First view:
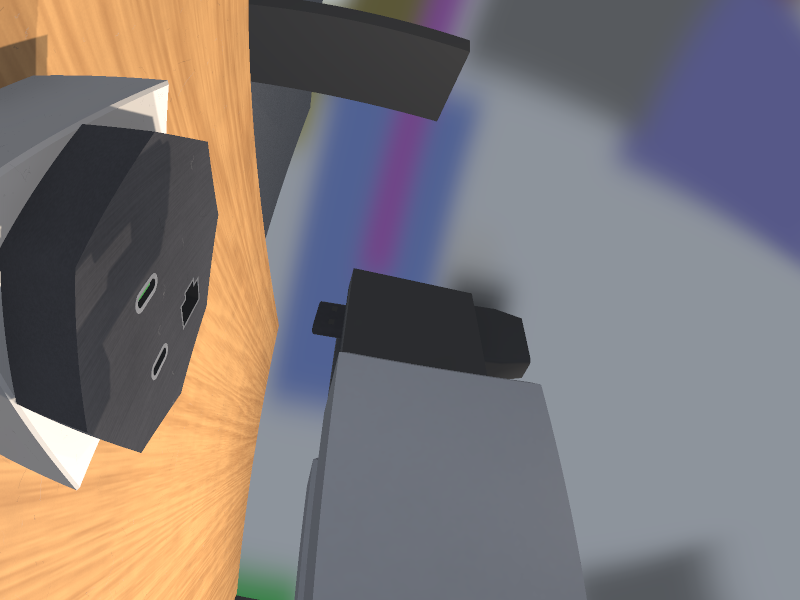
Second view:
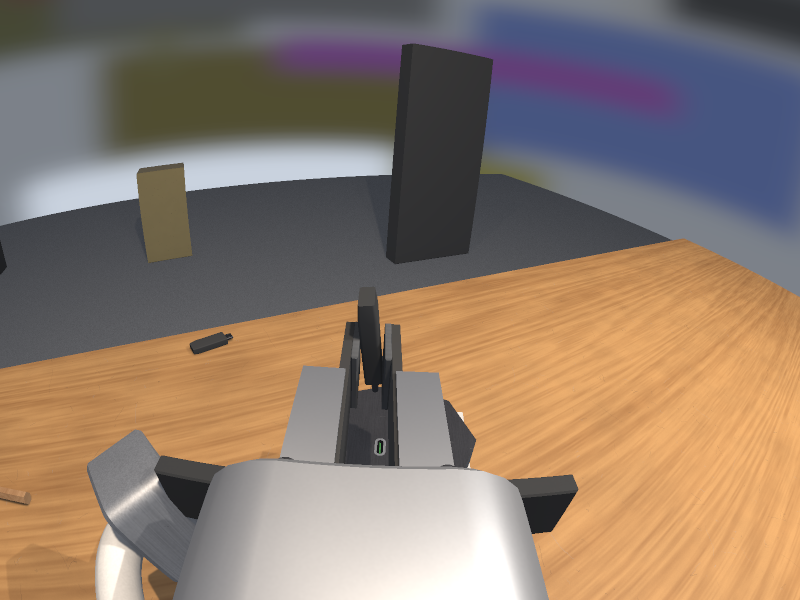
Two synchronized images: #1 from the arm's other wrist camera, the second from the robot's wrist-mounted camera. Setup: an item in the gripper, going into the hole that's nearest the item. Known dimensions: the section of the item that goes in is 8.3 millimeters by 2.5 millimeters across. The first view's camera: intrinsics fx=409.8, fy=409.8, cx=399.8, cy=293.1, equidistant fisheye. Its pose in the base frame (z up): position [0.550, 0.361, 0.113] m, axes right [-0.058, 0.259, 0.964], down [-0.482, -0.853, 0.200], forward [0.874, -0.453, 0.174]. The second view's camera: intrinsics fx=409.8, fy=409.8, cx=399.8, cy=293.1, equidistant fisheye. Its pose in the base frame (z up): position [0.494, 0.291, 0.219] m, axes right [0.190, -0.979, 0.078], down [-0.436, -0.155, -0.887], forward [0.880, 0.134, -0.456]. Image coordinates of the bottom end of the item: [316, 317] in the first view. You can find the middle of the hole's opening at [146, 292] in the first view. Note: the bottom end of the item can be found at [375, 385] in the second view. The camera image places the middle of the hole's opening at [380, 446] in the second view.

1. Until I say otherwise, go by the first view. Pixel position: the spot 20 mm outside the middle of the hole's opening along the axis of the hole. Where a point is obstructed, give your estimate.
[232, 312]
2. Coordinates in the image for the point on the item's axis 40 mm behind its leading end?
[512, 346]
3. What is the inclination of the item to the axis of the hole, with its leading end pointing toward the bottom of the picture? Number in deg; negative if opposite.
2
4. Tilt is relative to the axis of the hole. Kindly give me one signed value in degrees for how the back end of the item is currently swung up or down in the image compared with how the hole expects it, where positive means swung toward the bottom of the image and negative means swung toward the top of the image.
-2°
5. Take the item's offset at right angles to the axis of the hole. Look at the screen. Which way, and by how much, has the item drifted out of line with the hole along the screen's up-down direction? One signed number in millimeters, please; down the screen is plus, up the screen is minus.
-2.6 mm
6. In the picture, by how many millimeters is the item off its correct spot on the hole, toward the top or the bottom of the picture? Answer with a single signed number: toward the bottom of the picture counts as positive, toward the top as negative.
-2.6 mm
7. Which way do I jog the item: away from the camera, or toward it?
away
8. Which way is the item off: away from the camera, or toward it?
toward
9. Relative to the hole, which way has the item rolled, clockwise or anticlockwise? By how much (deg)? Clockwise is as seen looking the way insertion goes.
anticlockwise, 3°
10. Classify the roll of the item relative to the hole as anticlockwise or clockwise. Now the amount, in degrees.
anticlockwise, 3°
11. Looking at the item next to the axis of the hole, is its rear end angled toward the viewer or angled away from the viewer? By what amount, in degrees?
toward, 7°
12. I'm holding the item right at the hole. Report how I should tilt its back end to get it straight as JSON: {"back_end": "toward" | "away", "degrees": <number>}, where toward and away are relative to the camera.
{"back_end": "away", "degrees": 7}
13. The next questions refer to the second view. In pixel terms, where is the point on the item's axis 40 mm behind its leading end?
[367, 300]
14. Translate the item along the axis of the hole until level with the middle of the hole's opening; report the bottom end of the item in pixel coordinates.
[372, 446]
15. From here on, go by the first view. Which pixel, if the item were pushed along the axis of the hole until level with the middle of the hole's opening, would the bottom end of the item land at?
[144, 279]
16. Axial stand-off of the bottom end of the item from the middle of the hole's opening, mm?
37.1 mm
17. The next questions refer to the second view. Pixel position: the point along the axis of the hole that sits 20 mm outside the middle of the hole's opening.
[382, 416]
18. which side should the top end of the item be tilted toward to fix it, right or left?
right
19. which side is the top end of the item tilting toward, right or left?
left
